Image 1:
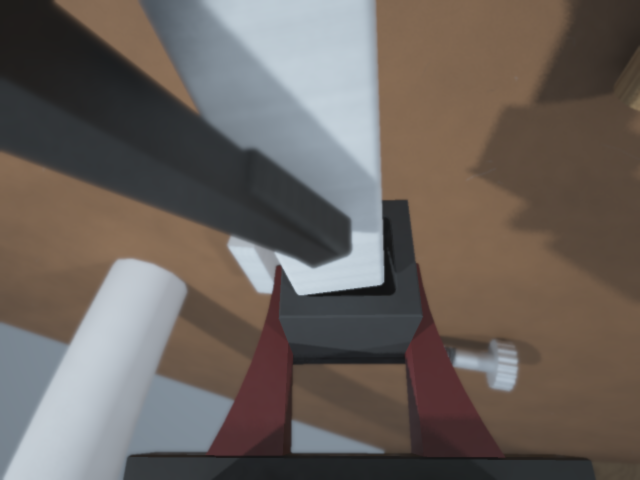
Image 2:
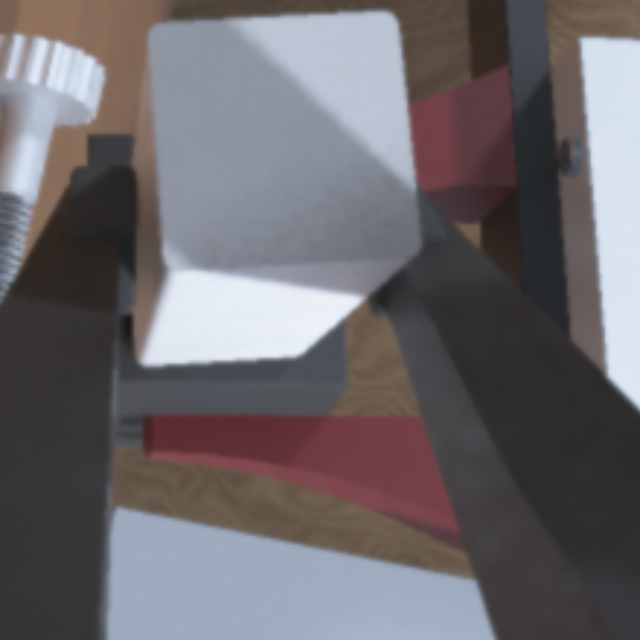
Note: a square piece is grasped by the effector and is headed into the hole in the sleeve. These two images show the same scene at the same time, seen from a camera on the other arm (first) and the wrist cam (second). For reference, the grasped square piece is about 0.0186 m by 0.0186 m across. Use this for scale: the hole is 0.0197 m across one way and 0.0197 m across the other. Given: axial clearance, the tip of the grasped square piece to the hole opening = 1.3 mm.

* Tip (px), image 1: (335, 250)
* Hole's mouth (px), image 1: (348, 253)
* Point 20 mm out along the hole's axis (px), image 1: (349, 199)
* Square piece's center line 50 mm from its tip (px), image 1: (283, 45)
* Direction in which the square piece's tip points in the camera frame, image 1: [0.15, 0.48, 0.87]
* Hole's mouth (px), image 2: (214, 256)
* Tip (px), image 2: (214, 277)
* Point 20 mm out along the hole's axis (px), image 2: (225, 202)
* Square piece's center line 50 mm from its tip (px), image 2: (264, 176)
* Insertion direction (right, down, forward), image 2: [-0.01, 0.32, 0.95]
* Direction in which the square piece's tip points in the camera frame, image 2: [-0.04, 0.22, 0.97]
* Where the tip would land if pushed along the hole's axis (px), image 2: (214, 280)
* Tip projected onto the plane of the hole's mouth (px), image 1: (335, 253)
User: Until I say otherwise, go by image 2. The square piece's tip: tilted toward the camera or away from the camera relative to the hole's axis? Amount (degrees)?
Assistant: Away, 5°
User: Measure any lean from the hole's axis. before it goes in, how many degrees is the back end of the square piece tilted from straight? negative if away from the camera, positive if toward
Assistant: +5°
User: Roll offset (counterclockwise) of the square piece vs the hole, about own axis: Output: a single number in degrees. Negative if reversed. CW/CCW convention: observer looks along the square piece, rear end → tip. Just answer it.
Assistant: 5
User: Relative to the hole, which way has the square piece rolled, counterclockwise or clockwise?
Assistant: Counterclockwise
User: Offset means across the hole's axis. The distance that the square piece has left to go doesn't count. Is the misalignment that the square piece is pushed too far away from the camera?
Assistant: No
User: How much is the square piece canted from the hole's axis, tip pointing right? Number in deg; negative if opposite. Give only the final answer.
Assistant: -3
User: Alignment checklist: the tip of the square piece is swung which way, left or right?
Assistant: left
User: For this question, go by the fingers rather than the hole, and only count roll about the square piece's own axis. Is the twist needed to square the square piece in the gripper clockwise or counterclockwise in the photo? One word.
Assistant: clockwise
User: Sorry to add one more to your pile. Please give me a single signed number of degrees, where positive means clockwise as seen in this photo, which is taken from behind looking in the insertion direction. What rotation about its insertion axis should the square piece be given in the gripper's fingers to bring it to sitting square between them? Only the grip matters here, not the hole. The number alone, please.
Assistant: 5
